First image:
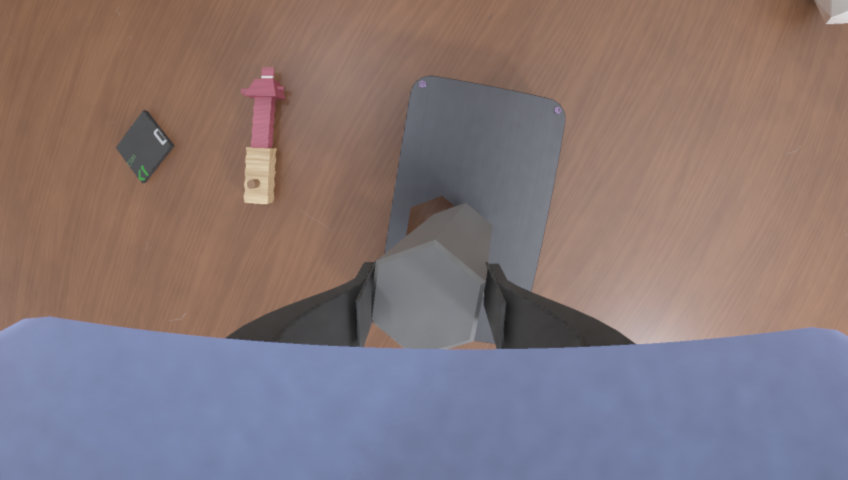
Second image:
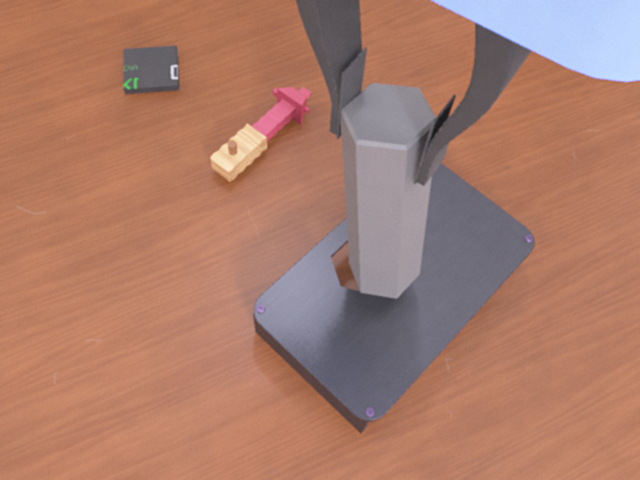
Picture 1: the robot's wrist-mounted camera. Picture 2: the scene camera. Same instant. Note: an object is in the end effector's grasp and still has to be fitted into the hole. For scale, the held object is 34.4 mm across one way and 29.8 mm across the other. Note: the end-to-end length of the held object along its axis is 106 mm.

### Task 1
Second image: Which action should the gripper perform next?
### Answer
Tilt the object's back end 8 degrees right and 3 degrees closer to the camera, pivoting on its leading end. Move the object 10.4 mm left and 5.5 mm farther from the camera. Then guide it straight in.
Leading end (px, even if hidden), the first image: [460, 236]
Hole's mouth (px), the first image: [436, 228]
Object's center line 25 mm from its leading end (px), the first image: [455, 245]
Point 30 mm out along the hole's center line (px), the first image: [437, 239]
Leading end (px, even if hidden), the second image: [383, 270]
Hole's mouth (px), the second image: [363, 264]
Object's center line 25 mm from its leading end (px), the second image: [384, 241]
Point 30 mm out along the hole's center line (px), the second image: [370, 236]
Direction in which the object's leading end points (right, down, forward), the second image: [0.08, 0.54, 0.84]
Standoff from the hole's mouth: 11.1 mm
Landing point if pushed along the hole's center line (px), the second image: [380, 279]
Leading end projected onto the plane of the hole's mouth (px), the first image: [458, 232]
